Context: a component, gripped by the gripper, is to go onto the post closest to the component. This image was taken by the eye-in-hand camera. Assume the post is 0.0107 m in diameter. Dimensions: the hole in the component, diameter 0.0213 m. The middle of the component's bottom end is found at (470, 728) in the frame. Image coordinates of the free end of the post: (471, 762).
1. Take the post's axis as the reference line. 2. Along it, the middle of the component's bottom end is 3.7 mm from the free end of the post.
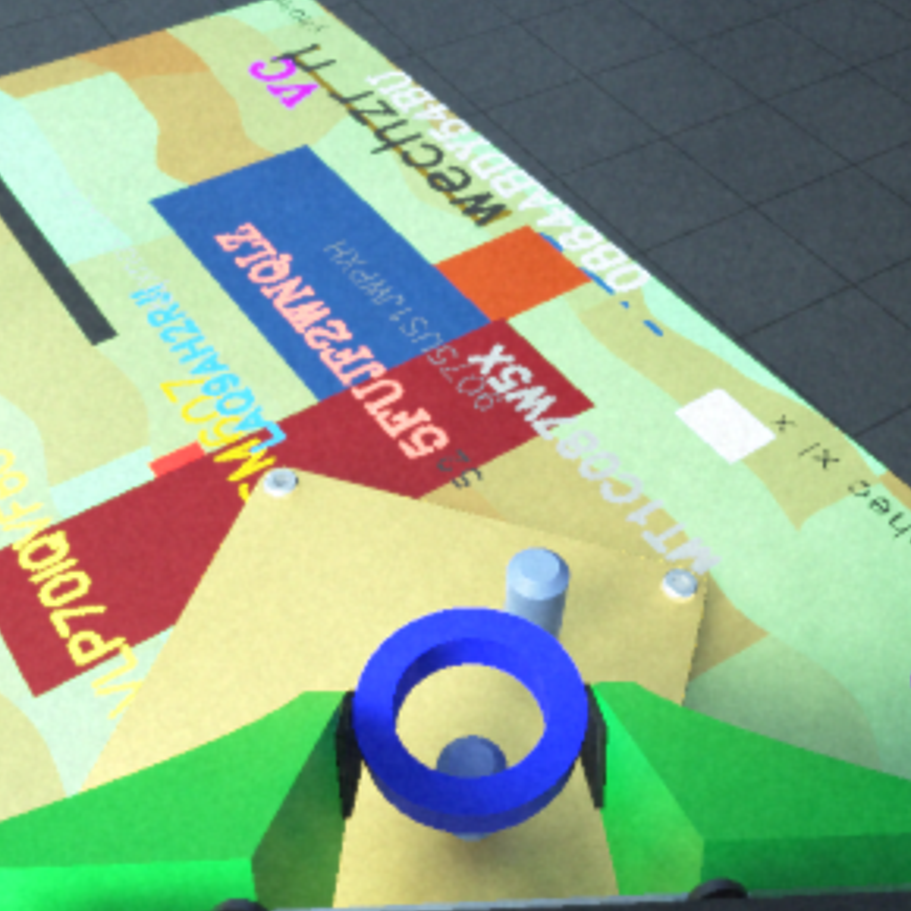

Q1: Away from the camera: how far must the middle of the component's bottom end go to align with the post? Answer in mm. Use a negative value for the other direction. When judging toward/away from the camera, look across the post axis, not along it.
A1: -3.8
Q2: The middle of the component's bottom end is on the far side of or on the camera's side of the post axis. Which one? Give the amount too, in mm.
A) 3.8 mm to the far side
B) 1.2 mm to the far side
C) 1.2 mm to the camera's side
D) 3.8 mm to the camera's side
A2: A
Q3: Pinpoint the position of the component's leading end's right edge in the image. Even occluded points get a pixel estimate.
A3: (580, 727)
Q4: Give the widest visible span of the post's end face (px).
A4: 46 px
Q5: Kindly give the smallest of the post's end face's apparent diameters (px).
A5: 42 px
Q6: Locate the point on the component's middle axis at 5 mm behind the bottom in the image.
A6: (470, 712)
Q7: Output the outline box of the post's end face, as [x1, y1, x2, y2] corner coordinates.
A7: [448, 742, 494, 784]
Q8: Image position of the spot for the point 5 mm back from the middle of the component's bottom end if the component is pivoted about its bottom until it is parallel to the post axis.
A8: (470, 712)
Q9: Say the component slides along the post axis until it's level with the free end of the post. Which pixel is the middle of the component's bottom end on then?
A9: (470, 739)
